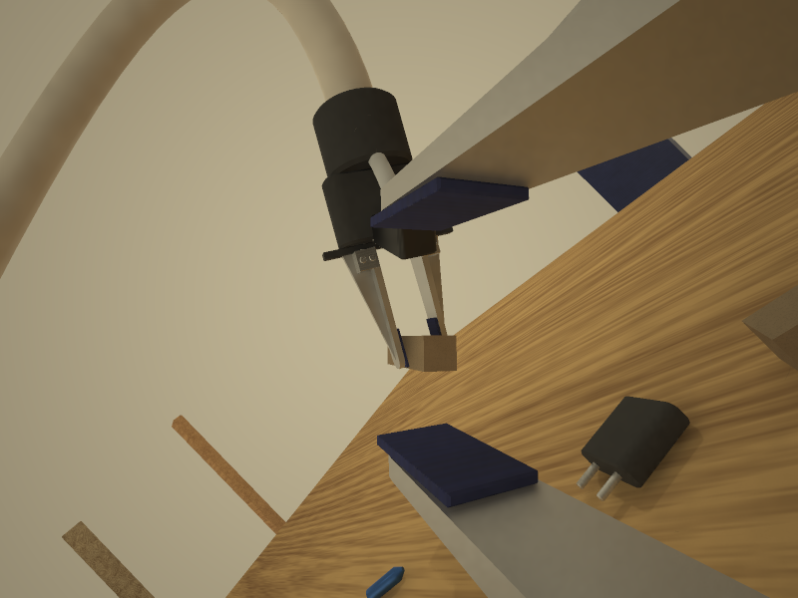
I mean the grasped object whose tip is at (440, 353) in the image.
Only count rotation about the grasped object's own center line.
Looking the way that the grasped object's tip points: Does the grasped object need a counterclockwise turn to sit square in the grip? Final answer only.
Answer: no
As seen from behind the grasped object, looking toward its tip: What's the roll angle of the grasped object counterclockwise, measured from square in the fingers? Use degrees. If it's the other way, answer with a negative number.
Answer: +16
